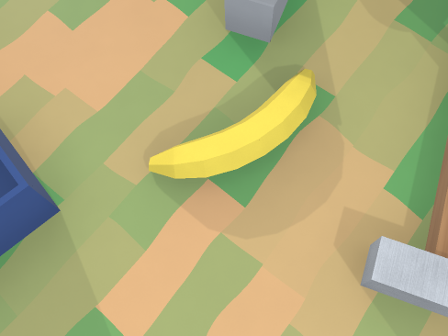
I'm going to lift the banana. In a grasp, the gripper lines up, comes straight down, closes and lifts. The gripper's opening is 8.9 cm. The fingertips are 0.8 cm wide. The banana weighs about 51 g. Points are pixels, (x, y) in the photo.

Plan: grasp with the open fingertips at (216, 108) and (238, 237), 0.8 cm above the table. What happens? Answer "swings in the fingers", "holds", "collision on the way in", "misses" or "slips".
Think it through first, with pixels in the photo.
Way in: clear.
The fingers overlap it by 1.7 cm from their tips.
Width at the pads: 3.1 cm
Once gripped, the pads press on it about 10° from head-on.
Weight: about 51 g
Center of mass: (247, 132), 1.8 cm horizontally from the middle of where it's gripped
The pads can hold that.
Answer: holds
